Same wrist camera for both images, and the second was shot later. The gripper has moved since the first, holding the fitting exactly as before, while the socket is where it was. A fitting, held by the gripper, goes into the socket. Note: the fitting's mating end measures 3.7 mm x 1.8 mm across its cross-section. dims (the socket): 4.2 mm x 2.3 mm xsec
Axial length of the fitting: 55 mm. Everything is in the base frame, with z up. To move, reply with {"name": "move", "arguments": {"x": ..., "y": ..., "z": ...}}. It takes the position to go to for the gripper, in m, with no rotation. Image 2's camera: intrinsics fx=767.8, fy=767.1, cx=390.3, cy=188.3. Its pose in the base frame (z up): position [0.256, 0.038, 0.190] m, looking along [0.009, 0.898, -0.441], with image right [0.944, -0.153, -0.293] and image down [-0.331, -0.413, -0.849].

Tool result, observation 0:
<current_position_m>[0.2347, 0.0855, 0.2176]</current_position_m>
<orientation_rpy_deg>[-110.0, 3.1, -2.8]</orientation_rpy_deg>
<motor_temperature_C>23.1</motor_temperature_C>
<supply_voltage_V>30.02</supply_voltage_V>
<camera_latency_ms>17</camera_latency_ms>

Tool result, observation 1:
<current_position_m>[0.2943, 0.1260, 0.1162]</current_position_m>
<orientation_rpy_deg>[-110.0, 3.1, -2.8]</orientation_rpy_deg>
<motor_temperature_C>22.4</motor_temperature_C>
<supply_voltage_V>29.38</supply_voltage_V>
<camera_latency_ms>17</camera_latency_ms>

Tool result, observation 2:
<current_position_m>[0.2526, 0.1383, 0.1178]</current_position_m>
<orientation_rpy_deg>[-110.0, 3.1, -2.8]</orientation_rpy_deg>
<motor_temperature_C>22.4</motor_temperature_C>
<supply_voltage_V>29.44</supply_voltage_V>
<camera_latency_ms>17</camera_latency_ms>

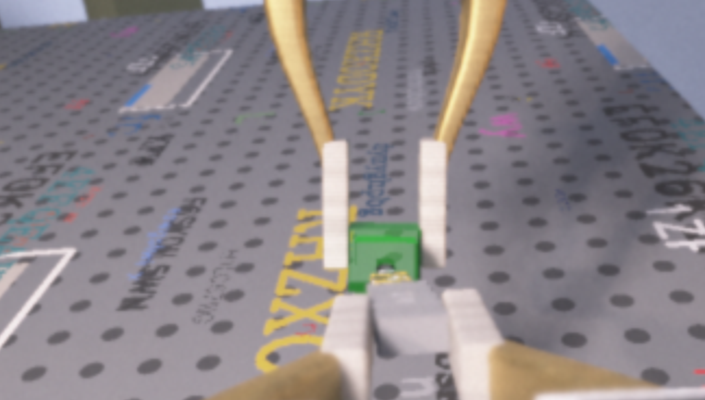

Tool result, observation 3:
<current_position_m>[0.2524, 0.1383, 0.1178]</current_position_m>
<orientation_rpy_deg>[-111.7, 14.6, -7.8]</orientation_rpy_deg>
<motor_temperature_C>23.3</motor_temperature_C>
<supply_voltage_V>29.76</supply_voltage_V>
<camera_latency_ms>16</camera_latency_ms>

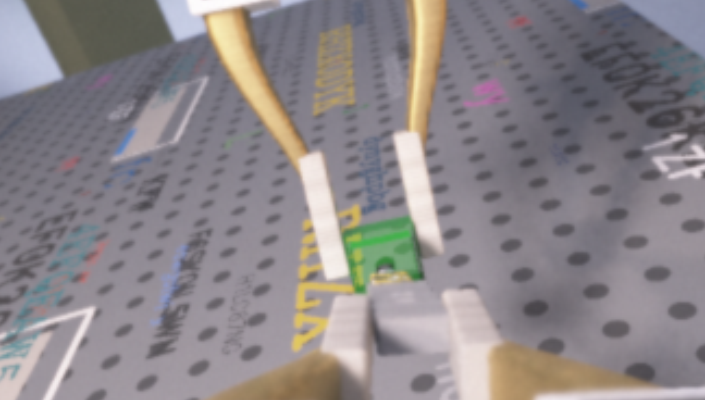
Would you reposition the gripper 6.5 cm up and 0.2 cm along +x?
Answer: {"name": "move", "arguments": {"x": 0.2544, "y": 0.1383, "z": 0.1828}}

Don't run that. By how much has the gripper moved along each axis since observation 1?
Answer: [-0.0419, 0.0123, 0.0016]

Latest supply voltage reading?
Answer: 29.76 V

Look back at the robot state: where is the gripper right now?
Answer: [0.2524, 0.1383, 0.1178]
